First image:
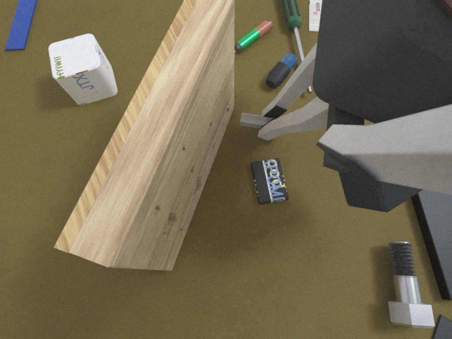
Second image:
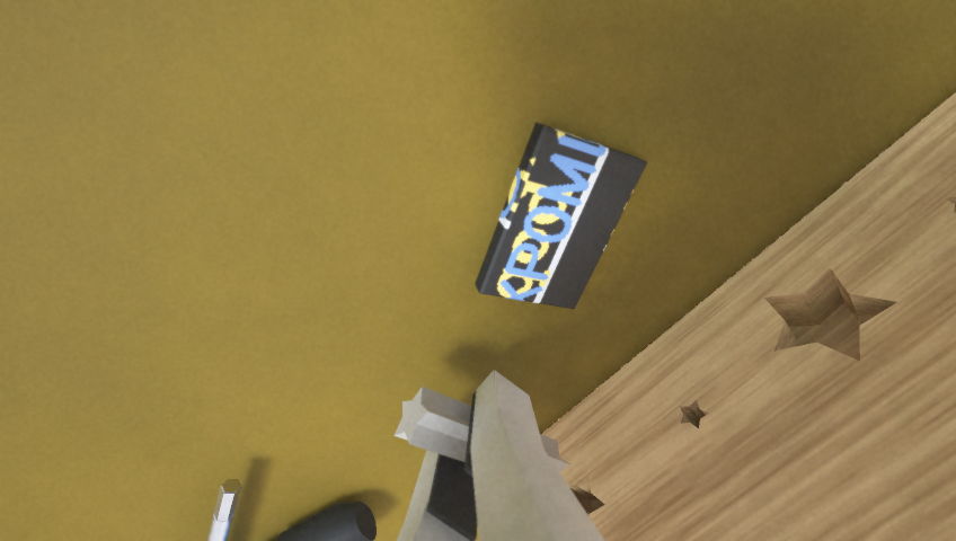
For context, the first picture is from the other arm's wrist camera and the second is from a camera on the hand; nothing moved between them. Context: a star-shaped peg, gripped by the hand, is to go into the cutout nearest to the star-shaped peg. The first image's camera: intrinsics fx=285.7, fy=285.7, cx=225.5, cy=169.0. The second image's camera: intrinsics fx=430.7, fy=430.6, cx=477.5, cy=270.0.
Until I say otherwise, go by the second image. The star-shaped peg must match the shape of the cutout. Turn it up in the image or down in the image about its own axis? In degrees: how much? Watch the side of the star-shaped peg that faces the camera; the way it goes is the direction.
Down, 2°
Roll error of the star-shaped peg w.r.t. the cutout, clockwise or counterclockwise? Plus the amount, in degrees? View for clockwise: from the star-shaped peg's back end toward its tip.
Counterclockwise, 2°
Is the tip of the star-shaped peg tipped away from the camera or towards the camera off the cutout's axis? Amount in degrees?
Towards, 4°
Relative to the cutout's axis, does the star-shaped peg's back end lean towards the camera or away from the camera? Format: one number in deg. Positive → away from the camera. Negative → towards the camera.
4
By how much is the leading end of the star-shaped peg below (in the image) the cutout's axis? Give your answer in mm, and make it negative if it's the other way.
-4
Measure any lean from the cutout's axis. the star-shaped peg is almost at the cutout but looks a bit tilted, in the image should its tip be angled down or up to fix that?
its tip should be angled down.
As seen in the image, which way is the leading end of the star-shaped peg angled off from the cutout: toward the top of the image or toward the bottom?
top
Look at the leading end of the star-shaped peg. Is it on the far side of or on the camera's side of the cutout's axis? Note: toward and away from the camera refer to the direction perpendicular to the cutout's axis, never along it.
Far side
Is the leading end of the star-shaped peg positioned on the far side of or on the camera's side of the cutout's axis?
Far side
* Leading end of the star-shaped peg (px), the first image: (240, 118)
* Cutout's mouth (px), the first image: (227, 109)
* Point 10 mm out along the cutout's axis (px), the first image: (239, 112)
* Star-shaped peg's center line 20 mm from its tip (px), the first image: (264, 122)
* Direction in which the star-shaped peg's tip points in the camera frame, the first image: [-0.98, -0.17, 0.10]
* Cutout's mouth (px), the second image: (578, 502)
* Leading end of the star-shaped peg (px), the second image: (550, 465)
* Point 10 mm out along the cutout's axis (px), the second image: (555, 490)
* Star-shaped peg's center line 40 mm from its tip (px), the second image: (417, 417)
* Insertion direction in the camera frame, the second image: [0.66, 0.56, 0.51]
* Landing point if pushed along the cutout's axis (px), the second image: (578, 481)
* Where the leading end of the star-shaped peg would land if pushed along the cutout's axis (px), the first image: (226, 114)
